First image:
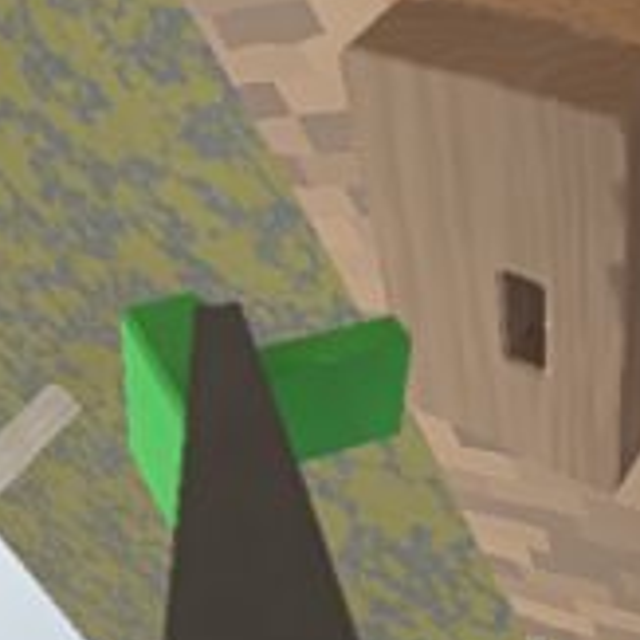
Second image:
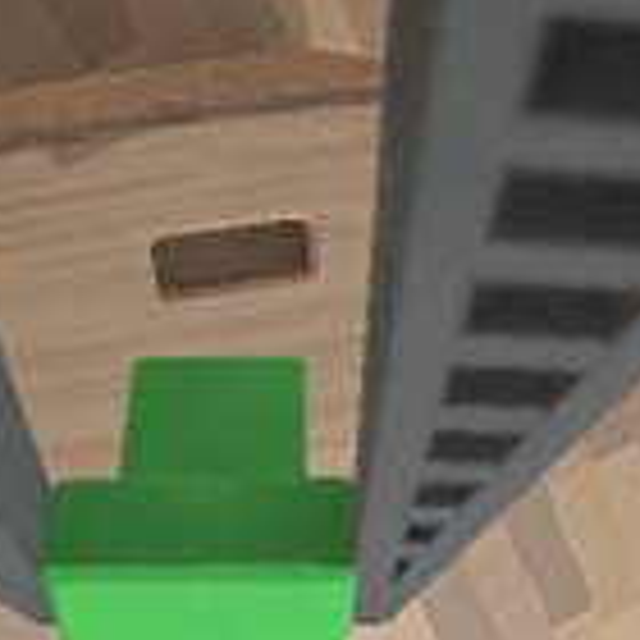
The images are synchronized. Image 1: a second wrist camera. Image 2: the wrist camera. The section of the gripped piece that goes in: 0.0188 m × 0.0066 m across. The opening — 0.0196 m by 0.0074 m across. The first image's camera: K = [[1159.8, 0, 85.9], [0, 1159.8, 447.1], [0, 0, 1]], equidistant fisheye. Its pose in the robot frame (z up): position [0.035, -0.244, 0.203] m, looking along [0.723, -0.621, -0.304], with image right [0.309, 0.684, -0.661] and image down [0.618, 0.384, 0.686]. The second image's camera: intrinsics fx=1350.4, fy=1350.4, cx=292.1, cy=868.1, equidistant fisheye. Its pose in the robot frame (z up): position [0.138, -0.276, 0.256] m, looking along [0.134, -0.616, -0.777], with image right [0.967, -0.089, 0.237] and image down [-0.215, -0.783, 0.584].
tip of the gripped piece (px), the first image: [397, 375]
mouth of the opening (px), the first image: [523, 325]
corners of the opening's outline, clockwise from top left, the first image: [499, 272], [542, 287], [545, 375], [506, 359]
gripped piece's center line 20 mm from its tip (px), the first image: [272, 409]
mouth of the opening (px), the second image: [233, 257]
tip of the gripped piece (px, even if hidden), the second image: [221, 375]
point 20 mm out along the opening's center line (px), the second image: [270, 290]
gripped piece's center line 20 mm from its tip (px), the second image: [213, 516]
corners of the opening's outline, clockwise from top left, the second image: [150, 240], [309, 217], [314, 274], [158, 298]
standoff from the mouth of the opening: 23.0 mm
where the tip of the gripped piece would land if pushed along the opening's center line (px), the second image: [185, 327]
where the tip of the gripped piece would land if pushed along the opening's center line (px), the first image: [477, 277]
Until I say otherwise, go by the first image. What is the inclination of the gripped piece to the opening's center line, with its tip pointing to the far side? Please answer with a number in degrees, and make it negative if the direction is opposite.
1
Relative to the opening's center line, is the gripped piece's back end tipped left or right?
left
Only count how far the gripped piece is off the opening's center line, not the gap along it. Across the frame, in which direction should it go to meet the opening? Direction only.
right
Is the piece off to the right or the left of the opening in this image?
The left
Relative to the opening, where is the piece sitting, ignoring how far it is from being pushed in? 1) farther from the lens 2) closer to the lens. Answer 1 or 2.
2
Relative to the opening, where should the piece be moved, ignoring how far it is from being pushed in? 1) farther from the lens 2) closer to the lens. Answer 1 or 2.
1
